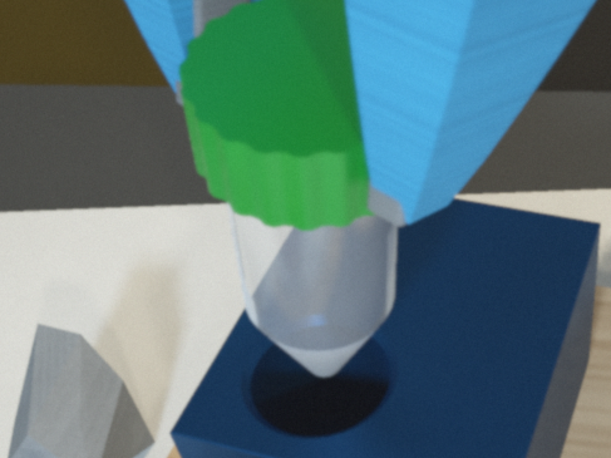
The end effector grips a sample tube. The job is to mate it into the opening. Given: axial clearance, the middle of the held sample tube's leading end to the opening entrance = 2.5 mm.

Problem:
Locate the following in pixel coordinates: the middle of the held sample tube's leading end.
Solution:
(324, 362)

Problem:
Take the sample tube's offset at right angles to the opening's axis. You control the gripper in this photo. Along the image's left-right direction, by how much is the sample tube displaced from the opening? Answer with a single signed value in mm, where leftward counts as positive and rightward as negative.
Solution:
-1.6 mm

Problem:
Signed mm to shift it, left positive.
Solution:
1.6 mm

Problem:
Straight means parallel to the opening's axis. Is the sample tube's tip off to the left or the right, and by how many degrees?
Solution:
The left, 5°

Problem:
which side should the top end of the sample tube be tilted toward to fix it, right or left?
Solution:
left

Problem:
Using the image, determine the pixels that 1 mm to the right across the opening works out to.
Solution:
4.8

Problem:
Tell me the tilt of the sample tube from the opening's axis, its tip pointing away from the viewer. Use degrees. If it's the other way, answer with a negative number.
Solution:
7

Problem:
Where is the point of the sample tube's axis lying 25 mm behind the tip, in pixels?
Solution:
(319, 289)

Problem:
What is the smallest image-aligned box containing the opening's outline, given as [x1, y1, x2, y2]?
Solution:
[248, 320, 389, 431]

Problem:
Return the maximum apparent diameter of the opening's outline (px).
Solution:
143

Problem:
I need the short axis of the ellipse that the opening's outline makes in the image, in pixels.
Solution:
109

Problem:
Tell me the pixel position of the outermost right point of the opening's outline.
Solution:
(388, 355)

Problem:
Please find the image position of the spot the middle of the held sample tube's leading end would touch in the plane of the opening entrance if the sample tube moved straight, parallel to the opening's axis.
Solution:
(326, 369)

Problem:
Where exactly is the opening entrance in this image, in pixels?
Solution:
(319, 372)

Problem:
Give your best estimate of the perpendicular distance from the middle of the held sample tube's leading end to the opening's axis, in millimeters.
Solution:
1.6
